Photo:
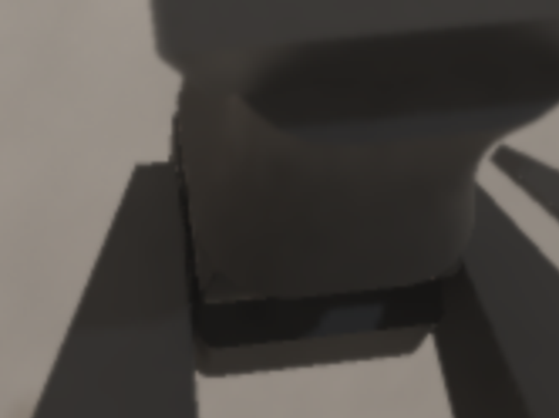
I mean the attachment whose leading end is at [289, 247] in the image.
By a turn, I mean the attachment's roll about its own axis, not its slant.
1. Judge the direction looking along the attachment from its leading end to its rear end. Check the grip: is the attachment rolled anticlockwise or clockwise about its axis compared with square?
clockwise

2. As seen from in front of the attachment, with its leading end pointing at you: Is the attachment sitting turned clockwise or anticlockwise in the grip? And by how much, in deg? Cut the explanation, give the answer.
clockwise, 5°

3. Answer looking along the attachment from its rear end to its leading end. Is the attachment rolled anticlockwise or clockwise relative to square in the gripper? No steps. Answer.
anticlockwise
